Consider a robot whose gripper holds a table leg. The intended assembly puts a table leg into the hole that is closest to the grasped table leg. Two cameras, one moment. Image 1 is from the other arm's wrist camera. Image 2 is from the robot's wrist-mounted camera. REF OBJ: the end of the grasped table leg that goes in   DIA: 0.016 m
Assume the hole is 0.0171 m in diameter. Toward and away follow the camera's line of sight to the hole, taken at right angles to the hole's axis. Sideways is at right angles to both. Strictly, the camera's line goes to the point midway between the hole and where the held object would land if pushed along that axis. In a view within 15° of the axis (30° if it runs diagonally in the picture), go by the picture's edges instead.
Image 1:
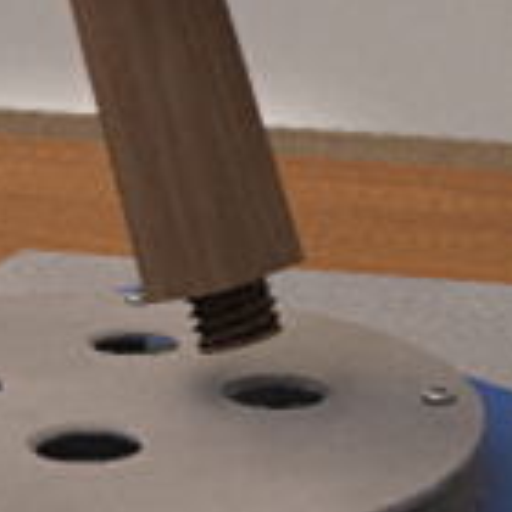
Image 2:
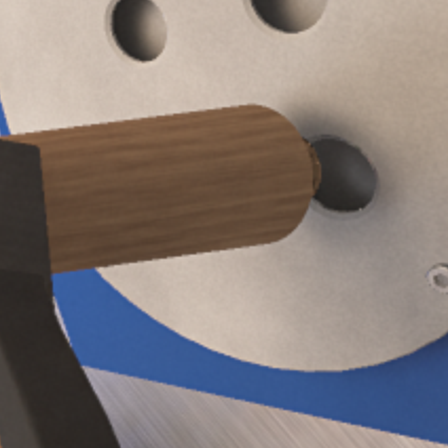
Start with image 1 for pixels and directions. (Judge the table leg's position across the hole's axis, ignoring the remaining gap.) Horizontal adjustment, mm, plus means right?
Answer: 6.2 mm
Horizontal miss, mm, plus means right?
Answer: -6.2 mm
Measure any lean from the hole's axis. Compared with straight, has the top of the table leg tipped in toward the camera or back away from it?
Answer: It has tipped 8 degrees back away from the camera.
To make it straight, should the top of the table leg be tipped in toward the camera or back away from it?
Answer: It should be tipped 8 degrees in toward the camera.
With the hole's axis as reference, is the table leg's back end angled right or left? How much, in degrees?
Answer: 16 degrees left
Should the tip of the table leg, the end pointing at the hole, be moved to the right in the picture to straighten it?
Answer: No
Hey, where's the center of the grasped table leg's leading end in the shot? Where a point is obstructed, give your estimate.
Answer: (242, 341)
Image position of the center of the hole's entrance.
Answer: (277, 391)
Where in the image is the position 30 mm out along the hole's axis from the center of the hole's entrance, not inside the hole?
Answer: (279, 219)
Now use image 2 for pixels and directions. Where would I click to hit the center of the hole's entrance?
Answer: (332, 178)
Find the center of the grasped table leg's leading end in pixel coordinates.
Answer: (290, 169)
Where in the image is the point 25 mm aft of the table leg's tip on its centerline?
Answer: (201, 181)
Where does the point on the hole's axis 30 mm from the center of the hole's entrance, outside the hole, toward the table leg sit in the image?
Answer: (252, 236)
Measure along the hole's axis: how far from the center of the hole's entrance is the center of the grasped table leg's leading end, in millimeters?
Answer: 8.3 mm
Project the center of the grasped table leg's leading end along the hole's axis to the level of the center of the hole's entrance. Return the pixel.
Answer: (311, 155)
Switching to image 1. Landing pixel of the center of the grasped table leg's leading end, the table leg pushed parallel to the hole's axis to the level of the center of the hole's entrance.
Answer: (241, 387)
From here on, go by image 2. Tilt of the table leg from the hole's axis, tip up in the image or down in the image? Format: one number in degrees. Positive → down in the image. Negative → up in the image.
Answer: 17
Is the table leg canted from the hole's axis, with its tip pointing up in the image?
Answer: no
